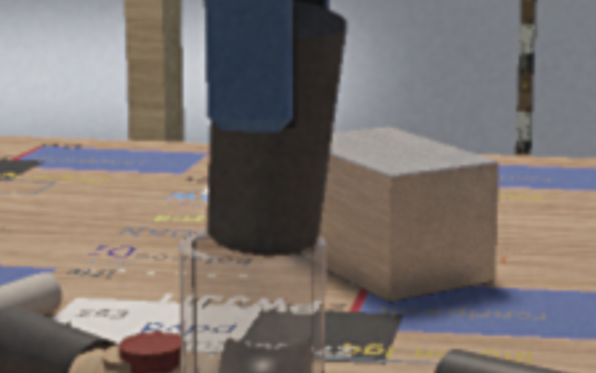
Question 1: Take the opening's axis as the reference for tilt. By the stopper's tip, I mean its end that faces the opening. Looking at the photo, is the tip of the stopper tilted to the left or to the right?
To the left.
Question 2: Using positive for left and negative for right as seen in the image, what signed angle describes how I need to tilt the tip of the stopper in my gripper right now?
-5°
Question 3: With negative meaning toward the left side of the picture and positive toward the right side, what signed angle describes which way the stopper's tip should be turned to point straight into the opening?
+5°
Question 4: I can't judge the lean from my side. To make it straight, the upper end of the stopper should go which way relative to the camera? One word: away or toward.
away
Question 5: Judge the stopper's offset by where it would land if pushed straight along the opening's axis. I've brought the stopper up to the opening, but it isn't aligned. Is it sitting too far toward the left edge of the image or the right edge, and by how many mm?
The right edge, 1.7 mm
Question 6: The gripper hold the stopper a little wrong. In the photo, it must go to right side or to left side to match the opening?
Left side
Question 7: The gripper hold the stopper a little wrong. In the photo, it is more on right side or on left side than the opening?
Right side
